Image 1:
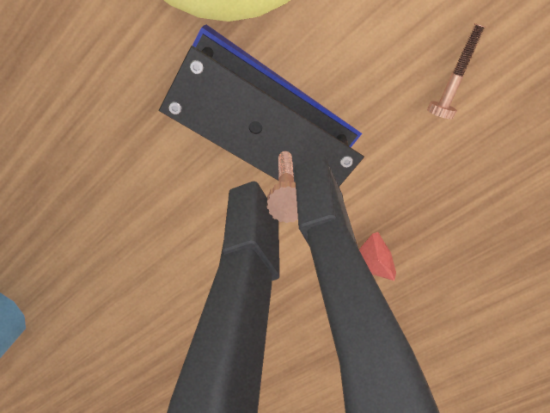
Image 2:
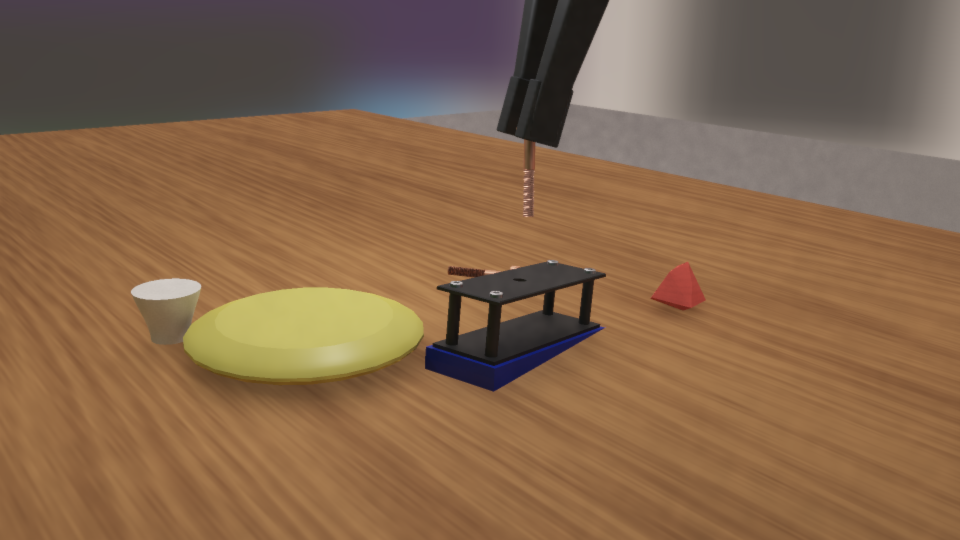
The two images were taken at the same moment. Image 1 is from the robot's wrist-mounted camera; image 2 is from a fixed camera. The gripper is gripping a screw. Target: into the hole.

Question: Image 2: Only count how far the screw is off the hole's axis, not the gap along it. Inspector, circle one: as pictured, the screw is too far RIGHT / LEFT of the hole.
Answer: Right
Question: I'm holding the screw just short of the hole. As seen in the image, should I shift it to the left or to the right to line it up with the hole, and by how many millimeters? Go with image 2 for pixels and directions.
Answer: To the left, 1.1 mm
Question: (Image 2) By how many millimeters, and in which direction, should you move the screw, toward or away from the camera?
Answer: 12.9 mm toward the camera
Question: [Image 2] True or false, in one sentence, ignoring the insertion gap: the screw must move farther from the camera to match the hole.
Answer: False, it must not move farther from the camera.
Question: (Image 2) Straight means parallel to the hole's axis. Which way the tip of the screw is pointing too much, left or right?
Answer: It points too much to the right.
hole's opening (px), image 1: x=255, y=127
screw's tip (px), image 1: x=285, y=157
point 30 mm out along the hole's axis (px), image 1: x=249, y=159
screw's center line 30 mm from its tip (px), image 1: x=286, y=193
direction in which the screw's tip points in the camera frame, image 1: [0.00, -0.47, 0.88]
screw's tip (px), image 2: x=528, y=216
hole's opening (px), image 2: x=519, y=279
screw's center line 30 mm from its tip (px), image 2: x=529, y=146
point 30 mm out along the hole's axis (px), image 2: x=526, y=209
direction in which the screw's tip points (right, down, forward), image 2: [-0.01, 0.99, 0.16]
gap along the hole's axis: 25.3 mm
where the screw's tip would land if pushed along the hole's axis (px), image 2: x=522, y=273
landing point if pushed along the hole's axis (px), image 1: x=286, y=130
